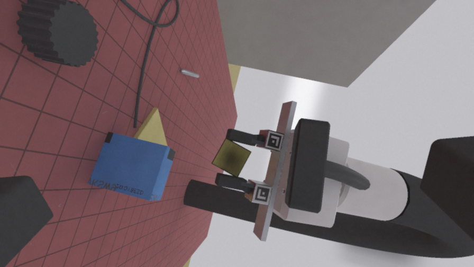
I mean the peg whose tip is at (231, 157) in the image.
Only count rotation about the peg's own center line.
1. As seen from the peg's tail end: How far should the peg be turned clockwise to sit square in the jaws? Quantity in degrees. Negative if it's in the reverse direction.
15
